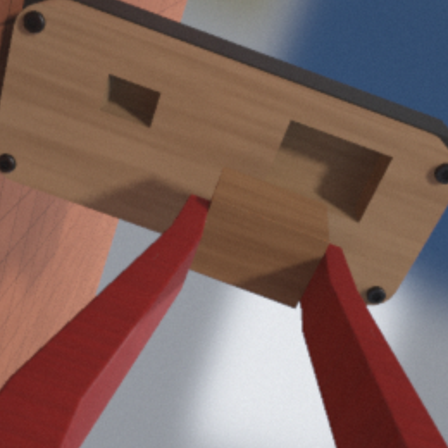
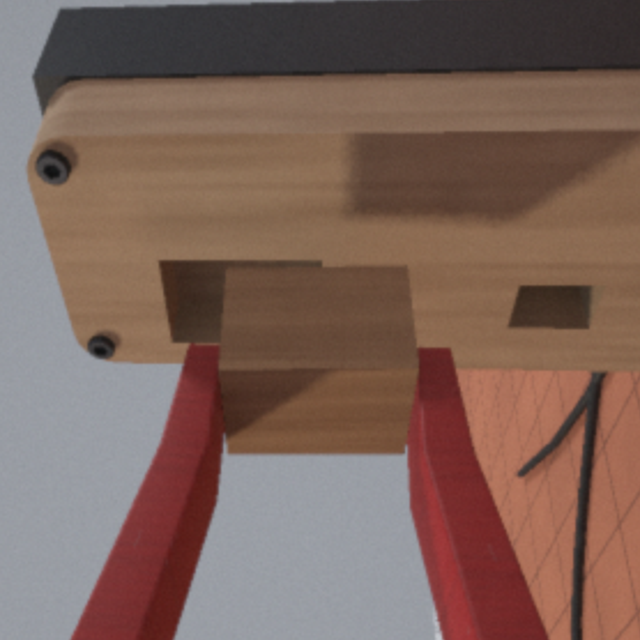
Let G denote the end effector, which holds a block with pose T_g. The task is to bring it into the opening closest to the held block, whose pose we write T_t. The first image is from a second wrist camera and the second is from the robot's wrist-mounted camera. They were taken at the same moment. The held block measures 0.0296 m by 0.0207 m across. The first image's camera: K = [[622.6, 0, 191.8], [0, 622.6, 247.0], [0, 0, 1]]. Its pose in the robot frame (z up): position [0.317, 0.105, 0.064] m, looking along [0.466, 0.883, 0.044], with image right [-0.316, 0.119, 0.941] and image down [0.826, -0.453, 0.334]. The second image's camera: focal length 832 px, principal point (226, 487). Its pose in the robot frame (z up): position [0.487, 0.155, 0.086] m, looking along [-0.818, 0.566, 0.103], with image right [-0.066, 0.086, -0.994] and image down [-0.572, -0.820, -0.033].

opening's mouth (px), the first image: (325, 173)
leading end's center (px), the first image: (261, 217)
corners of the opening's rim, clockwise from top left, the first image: (290, 119), (393, 157), (358, 223), (261, 188)
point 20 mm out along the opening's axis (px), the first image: (331, 199)
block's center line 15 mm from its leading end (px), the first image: (257, 241)
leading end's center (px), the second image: (314, 313)
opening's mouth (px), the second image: (242, 304)
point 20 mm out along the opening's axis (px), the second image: (234, 378)
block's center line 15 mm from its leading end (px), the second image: (315, 377)
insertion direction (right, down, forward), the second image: [0.09, -0.82, 0.57]
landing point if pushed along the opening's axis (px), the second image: (317, 251)
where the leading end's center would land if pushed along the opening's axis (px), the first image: (262, 195)
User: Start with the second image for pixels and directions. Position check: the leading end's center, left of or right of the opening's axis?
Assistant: right
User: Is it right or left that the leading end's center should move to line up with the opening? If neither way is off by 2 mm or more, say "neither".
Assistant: left
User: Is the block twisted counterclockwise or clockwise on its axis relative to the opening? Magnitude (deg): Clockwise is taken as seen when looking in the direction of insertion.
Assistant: 0°
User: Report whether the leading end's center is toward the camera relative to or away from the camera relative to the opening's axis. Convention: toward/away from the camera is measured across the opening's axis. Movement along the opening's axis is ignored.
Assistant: toward
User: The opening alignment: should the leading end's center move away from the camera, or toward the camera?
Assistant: away
